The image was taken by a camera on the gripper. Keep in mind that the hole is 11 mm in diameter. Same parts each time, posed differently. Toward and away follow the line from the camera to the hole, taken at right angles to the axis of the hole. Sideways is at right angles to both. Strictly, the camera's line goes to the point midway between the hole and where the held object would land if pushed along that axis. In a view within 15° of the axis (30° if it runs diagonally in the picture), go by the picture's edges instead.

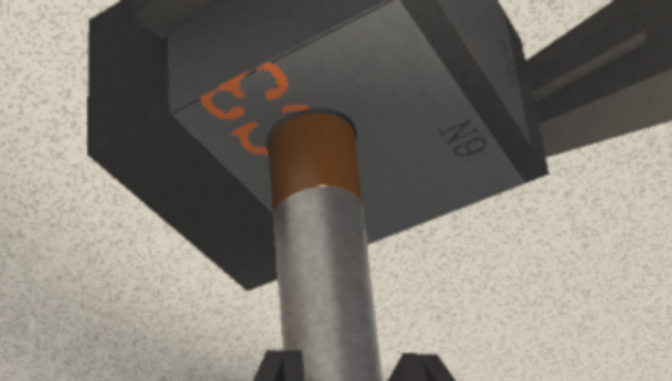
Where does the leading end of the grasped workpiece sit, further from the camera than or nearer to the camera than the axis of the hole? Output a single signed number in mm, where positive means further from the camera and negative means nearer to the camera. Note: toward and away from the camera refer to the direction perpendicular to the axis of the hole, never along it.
0.0
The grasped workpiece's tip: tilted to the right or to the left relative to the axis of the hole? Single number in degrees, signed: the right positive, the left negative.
0
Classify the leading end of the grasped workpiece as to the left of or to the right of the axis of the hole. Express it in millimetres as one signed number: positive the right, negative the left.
0.0

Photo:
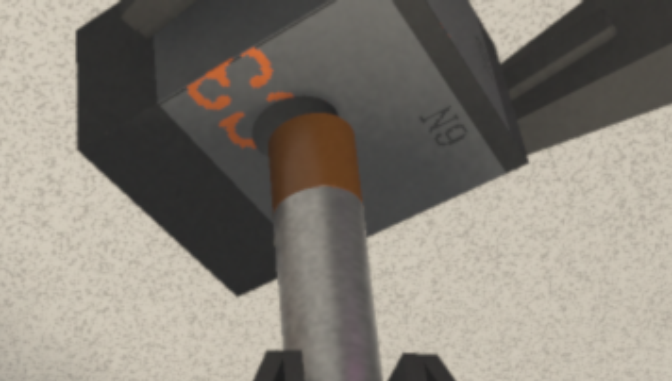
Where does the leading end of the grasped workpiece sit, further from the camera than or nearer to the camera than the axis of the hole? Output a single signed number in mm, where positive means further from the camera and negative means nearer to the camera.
-1.4
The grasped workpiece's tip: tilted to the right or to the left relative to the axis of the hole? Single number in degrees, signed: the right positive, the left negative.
3
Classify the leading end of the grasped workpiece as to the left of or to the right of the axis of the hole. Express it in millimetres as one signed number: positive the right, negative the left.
1.6

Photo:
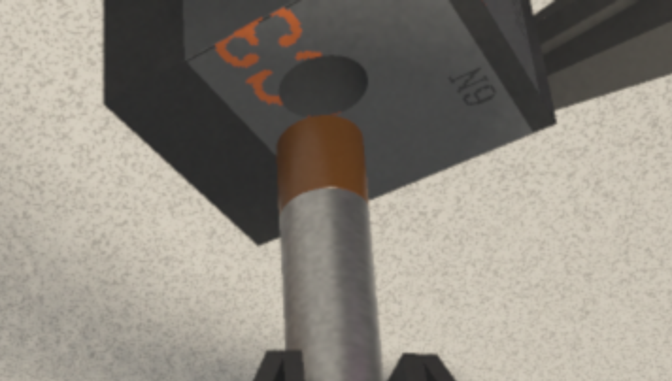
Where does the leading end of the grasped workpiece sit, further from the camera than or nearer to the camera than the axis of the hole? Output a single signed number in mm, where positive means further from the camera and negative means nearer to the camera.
1.0
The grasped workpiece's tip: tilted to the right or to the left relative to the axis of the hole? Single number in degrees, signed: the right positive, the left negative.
1
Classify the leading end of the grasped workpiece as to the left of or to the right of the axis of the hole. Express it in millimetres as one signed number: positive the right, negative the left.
-1.1

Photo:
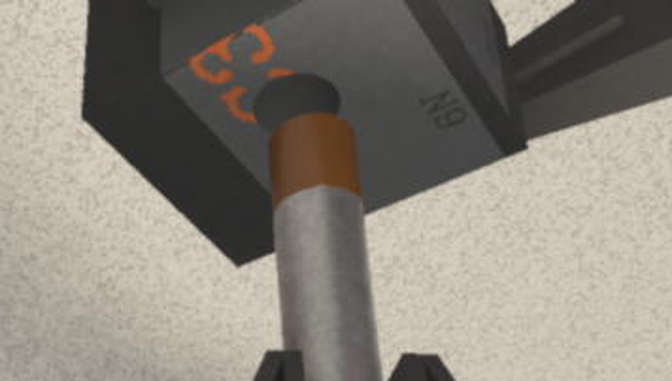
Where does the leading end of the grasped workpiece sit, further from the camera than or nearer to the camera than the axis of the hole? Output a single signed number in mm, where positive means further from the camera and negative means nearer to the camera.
-1.7
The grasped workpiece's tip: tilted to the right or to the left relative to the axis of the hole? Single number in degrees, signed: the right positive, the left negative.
-1
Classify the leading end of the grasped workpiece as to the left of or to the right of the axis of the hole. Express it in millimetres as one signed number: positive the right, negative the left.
1.5

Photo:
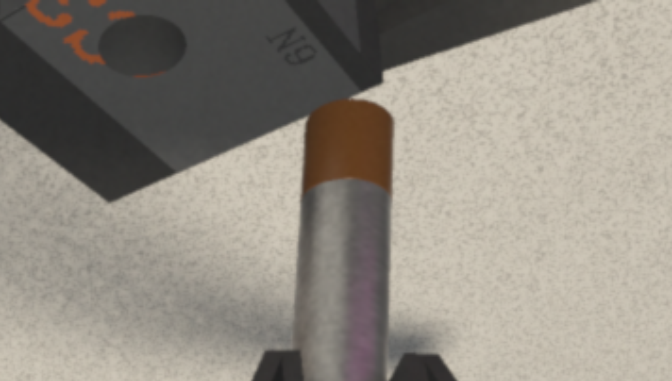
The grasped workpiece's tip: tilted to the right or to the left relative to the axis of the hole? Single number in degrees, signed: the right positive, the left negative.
6
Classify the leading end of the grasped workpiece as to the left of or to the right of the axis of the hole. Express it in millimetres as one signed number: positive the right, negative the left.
24.6

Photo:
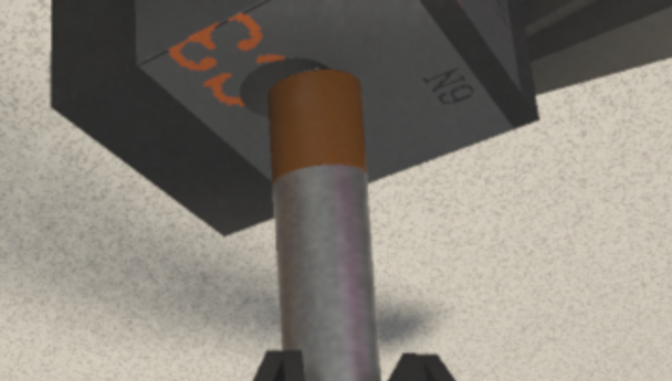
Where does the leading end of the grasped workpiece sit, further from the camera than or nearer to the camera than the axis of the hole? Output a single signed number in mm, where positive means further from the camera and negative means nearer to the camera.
-0.9
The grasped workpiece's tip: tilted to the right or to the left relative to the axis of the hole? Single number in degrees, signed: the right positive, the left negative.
1
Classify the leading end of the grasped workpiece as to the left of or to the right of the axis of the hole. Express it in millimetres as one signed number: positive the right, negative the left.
2.9

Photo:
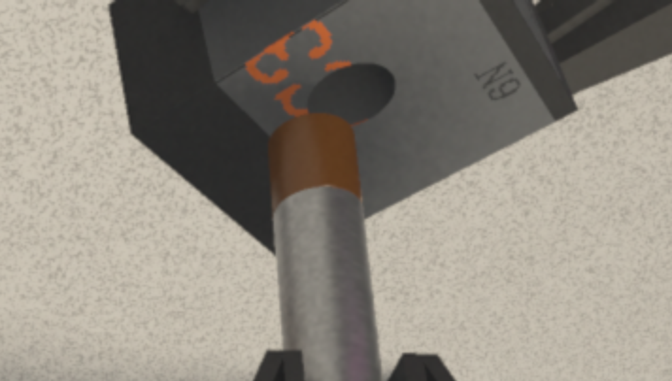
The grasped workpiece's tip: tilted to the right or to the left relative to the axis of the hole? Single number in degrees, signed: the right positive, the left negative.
7
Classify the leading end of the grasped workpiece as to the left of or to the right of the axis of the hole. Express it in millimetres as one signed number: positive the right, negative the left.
-6.0

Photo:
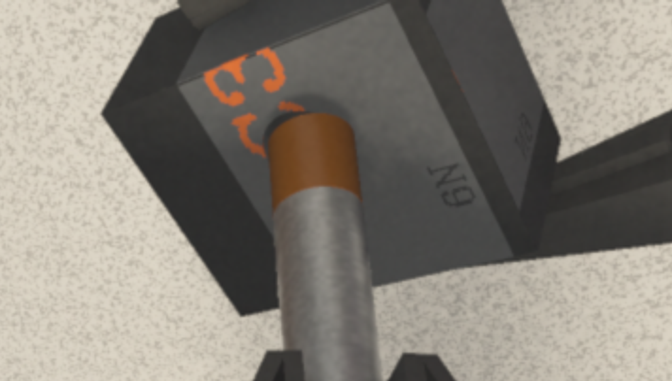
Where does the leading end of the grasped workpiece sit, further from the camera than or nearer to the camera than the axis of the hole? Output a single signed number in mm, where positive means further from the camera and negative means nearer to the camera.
-3.5
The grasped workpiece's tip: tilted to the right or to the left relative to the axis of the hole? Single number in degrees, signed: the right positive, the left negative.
-21
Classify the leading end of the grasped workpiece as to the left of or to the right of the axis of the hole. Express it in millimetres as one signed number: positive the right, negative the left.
0.4
